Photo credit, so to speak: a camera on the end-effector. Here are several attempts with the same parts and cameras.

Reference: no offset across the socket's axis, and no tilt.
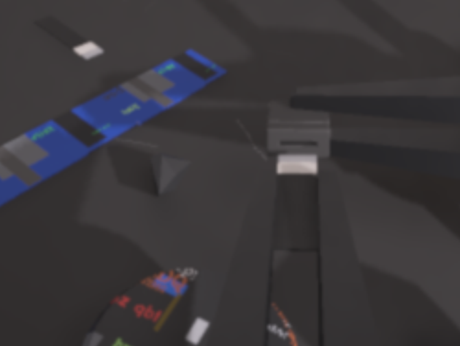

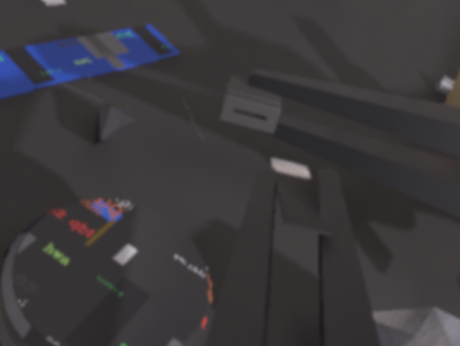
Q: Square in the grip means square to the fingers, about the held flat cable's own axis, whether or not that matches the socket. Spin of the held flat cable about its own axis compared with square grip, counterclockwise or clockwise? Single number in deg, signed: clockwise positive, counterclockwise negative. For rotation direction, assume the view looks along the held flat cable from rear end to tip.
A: 16
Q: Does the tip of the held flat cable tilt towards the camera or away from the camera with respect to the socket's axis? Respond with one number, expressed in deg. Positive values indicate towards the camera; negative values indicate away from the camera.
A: -7
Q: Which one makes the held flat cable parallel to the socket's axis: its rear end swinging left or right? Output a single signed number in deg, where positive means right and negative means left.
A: -4

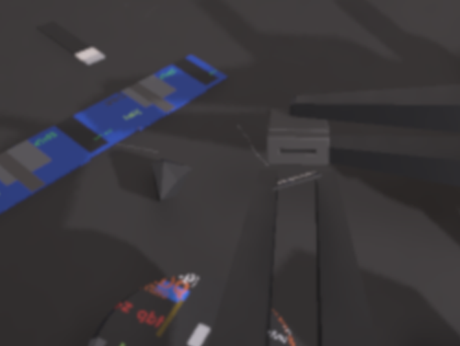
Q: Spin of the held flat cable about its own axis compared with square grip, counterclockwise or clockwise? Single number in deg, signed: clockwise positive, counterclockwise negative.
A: -18
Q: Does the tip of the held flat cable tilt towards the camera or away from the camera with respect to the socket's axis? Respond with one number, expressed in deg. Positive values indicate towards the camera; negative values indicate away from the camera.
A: -30
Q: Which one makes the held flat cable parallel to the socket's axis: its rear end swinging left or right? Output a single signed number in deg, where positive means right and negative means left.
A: 0

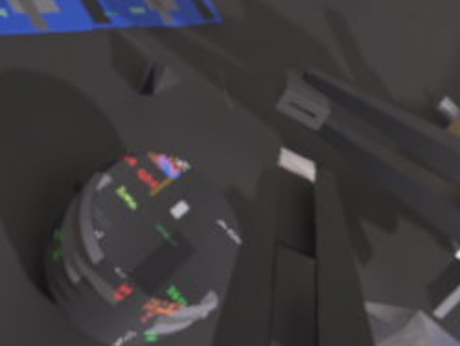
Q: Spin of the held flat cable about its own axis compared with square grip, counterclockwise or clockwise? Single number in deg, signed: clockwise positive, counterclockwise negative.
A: 28
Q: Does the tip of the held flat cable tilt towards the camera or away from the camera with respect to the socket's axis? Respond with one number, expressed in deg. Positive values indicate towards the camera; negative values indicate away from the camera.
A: 0
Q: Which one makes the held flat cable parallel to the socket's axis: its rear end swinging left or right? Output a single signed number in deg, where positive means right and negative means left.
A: 0

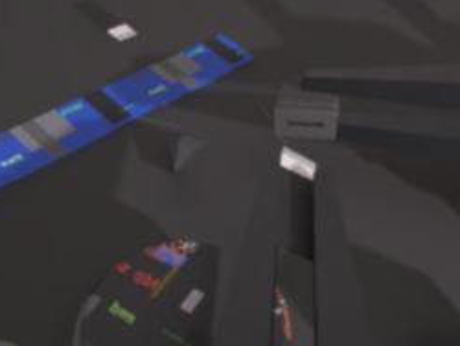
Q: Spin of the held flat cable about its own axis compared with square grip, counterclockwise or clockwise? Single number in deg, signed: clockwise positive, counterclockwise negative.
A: 29
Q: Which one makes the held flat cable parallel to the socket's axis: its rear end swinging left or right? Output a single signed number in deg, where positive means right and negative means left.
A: -4

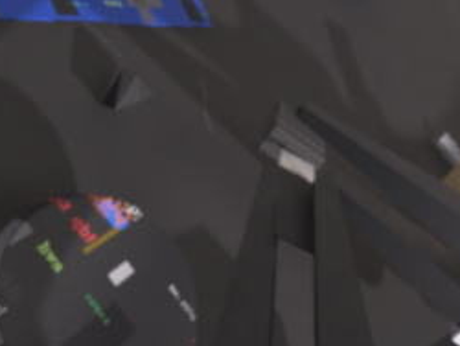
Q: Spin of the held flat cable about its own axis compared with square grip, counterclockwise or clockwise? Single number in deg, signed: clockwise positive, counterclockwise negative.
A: 29
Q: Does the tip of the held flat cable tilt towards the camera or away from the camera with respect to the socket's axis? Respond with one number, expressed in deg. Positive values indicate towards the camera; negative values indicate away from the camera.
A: -3
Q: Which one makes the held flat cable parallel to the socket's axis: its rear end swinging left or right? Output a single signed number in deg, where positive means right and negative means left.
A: -1

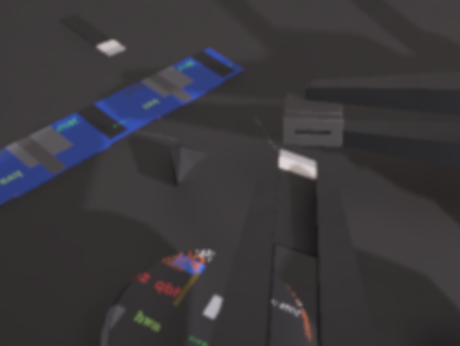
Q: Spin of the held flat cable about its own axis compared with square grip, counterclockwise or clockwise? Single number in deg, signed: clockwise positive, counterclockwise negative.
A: 21
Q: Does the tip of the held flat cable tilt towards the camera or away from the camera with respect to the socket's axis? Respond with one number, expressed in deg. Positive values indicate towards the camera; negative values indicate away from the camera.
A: 1
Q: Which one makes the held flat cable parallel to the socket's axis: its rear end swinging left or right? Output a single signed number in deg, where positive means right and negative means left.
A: -2

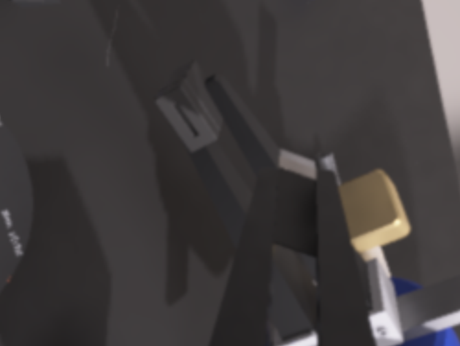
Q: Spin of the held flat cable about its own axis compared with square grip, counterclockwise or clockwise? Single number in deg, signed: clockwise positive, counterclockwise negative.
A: 22
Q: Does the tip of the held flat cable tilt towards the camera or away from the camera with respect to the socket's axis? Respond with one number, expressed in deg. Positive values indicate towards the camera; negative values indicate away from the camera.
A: 0
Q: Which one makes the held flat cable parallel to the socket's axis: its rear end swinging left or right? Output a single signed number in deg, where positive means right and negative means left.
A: 0
